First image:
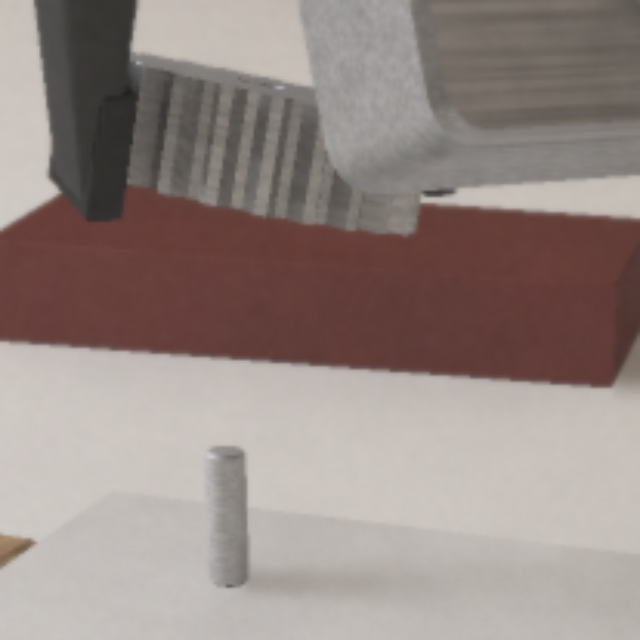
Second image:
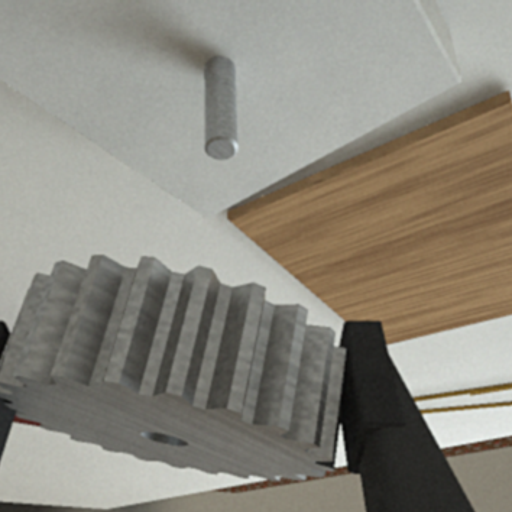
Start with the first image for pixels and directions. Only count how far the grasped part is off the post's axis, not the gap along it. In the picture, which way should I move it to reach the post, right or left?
left

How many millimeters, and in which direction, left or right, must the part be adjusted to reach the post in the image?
3.6 mm, left

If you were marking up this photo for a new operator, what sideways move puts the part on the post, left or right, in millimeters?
Left, 3.6 mm

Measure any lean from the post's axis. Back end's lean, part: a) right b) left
a

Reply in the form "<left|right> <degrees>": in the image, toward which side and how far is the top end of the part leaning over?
right 10.6

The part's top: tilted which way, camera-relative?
Away from the camera.

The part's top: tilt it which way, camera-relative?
Toward the camera.

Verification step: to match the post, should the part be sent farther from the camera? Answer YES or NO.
NO

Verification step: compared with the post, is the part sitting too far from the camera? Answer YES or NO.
YES

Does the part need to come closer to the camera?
Yes.
